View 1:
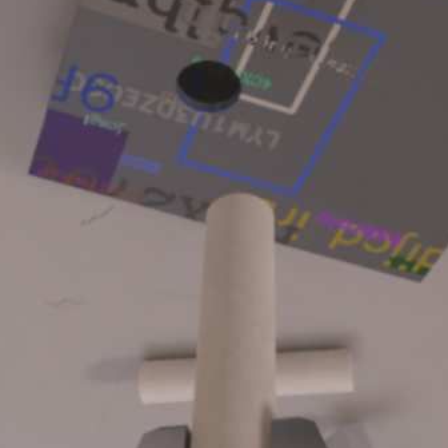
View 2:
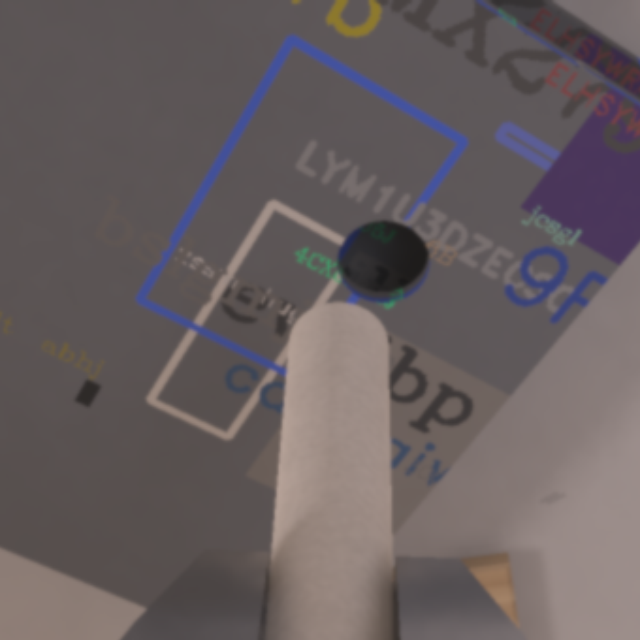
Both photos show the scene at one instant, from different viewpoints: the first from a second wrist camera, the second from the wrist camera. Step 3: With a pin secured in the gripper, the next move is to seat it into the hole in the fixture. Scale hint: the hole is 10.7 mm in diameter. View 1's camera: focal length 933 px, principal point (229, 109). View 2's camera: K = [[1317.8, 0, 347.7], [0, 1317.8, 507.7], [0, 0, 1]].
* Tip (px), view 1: (240, 217)
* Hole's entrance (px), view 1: (208, 87)
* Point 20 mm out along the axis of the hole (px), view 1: (201, 172)
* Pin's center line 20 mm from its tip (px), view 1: (236, 331)
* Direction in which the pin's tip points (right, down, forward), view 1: [0.03, -0.62, 0.78]
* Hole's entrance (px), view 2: (383, 262)
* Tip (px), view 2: (338, 344)
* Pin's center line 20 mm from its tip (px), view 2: (334, 474)
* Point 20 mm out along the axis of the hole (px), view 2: (386, 360)
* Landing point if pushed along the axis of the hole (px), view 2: (341, 222)
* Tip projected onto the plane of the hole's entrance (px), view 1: (244, 107)
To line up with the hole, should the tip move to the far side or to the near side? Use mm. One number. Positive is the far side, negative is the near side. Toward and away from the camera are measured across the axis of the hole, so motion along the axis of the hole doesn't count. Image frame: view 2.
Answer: +5.1
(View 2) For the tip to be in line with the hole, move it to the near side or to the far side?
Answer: Far side
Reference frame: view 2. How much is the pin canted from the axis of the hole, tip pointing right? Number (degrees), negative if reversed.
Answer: 0
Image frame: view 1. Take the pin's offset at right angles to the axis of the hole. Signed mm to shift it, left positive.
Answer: 6.0 mm
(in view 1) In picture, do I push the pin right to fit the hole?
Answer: No
